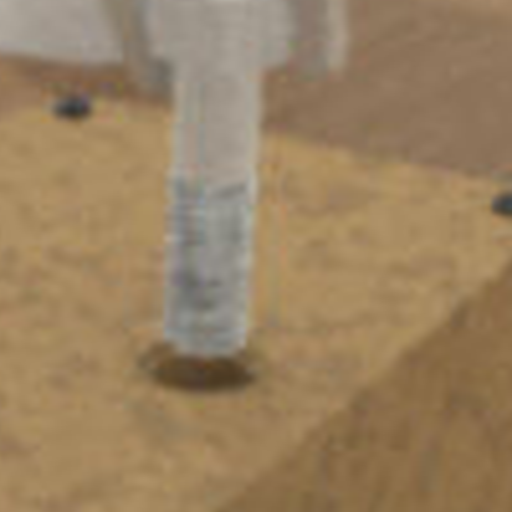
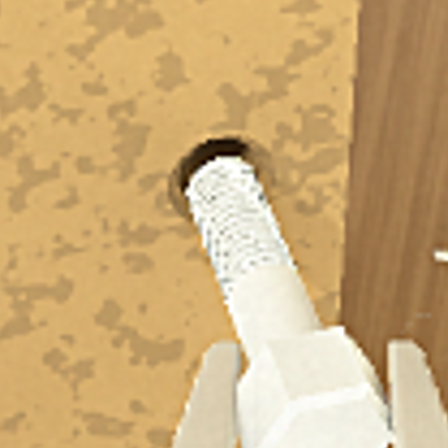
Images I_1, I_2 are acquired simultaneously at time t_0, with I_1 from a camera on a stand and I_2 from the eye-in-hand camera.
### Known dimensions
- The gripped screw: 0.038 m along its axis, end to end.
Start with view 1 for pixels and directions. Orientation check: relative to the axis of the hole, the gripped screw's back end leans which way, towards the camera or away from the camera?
towards
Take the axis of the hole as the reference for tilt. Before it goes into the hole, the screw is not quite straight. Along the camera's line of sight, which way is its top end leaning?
Toward the camera
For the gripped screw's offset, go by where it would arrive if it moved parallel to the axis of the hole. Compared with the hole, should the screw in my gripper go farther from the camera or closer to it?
It should go closer to the camera.
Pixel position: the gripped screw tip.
(204, 337)
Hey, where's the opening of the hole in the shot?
(203, 364)
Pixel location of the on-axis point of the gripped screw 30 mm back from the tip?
(220, 39)
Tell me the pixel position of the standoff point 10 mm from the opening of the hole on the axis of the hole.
(205, 265)
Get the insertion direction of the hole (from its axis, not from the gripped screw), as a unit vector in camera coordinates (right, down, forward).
[-0.03, 0.93, 0.35]
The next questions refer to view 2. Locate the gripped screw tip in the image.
(221, 185)
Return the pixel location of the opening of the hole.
(222, 181)
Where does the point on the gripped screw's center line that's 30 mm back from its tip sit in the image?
(302, 386)
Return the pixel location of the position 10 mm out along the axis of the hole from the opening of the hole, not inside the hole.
(241, 238)
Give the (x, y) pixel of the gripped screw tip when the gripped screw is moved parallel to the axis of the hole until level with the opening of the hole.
(217, 173)
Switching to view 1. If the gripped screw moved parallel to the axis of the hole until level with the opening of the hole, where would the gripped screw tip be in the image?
(204, 358)
